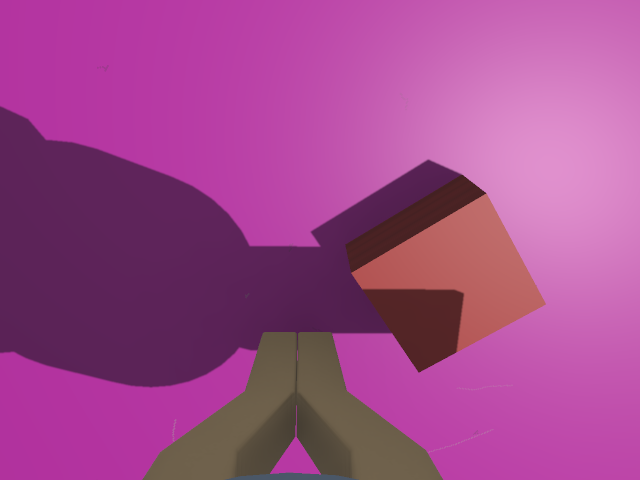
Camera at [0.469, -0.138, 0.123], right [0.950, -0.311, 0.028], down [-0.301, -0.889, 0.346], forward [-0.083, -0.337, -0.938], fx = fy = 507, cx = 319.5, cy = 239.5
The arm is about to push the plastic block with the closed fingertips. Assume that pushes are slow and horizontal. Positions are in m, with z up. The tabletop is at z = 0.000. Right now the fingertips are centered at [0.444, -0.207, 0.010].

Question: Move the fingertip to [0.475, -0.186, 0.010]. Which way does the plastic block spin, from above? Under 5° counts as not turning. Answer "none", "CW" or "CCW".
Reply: CW
